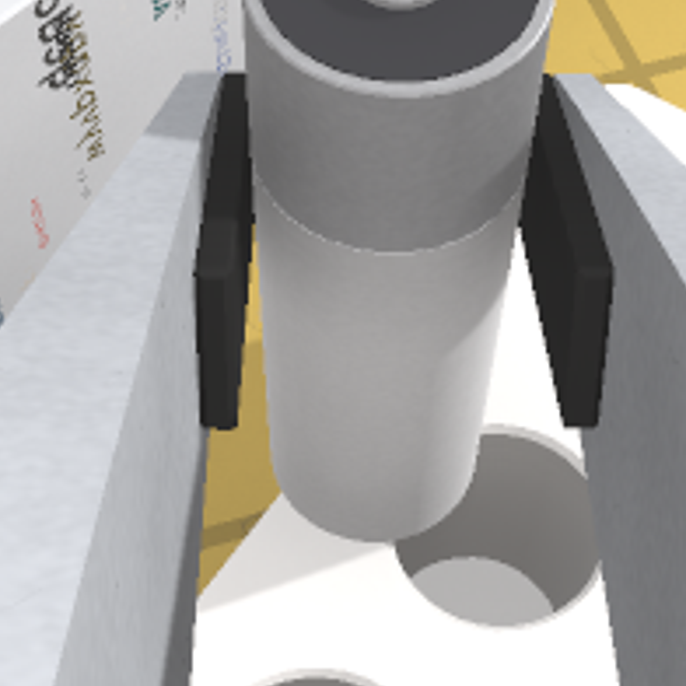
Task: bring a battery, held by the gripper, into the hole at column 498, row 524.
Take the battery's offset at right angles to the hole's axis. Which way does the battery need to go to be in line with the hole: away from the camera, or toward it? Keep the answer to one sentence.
It needs to go toward the camera.
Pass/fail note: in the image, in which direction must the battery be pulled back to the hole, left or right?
Right
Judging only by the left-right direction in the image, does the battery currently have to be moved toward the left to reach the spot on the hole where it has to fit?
No
